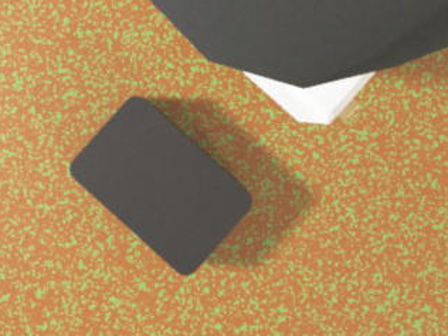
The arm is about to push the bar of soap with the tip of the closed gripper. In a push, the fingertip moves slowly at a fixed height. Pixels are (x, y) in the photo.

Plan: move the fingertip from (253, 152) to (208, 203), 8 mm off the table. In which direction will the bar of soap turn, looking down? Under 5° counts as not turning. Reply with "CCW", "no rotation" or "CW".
CW
